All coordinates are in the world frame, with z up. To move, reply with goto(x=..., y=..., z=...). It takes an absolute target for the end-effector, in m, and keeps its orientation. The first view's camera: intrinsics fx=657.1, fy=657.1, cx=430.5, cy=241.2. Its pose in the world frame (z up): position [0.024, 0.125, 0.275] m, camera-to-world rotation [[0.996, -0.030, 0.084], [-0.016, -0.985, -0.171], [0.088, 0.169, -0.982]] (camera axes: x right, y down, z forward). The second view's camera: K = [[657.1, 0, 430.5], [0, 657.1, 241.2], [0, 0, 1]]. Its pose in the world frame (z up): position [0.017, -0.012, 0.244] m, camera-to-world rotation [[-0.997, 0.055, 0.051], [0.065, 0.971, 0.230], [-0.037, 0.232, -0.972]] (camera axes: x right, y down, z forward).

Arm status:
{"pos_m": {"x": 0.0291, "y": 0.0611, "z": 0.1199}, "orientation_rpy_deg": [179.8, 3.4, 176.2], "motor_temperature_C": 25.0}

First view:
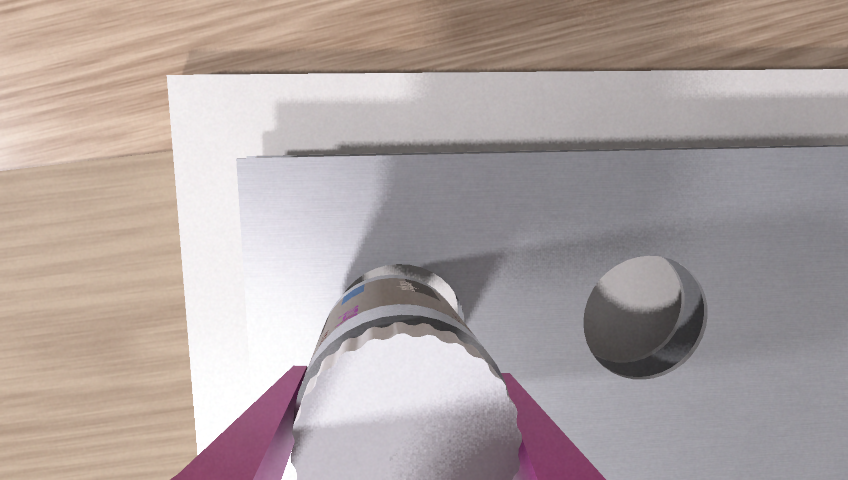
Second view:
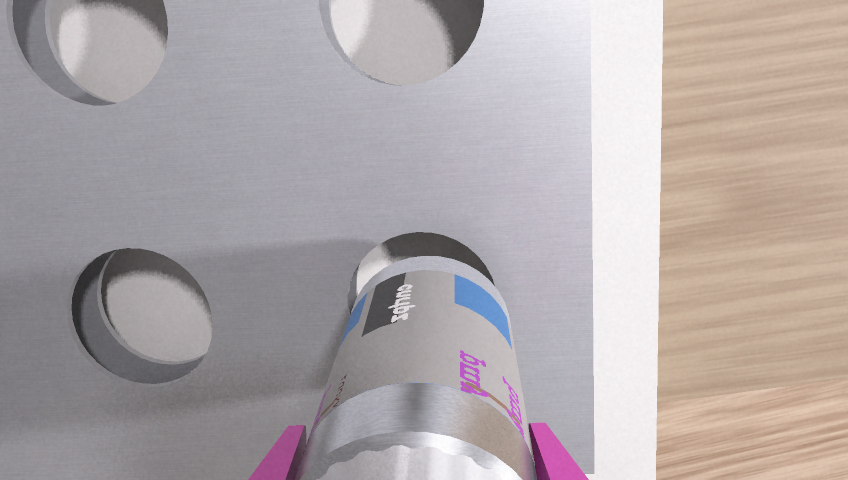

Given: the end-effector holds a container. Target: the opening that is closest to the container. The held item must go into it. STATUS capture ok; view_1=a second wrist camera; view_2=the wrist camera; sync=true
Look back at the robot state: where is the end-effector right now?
{"x": 0.0291, "y": 0.0611, "z": 0.1199}
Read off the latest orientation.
[179.8, 3.4, 176.2]
